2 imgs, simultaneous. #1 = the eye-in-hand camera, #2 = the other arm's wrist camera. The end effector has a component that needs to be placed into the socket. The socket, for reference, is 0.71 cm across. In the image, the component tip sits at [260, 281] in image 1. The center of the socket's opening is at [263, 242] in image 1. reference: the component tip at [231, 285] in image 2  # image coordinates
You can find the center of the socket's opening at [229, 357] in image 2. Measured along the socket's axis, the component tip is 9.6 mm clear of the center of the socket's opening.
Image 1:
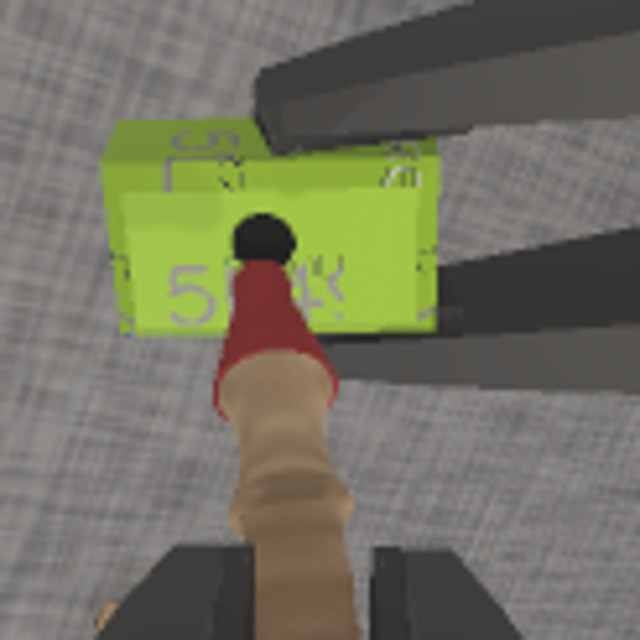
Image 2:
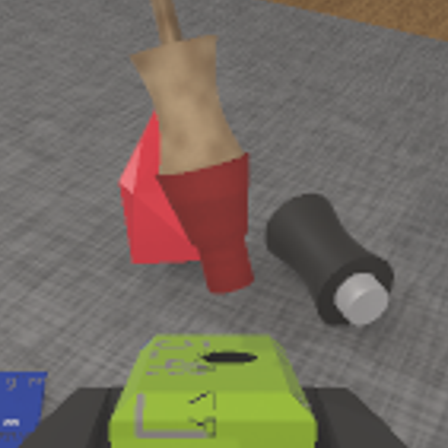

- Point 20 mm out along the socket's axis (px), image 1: [253, 332]
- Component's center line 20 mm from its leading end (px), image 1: [278, 420]
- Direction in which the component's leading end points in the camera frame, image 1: [-0.12, -0.70, 0.71]
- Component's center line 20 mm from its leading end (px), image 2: [194, 135]
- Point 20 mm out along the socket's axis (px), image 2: [229, 205]
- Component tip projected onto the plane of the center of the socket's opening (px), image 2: [231, 357]
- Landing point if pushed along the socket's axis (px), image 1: [265, 240]
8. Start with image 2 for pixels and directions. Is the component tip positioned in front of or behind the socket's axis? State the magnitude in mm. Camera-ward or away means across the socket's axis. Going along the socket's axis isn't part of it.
0.2 mm in front
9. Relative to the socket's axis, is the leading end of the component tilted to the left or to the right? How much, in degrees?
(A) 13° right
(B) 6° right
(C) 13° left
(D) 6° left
A
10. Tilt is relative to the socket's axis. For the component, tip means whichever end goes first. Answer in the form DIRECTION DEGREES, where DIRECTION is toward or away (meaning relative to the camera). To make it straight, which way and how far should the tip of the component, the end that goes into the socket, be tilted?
toward 7
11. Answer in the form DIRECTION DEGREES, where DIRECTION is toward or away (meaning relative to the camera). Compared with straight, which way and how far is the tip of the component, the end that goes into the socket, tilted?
away 7
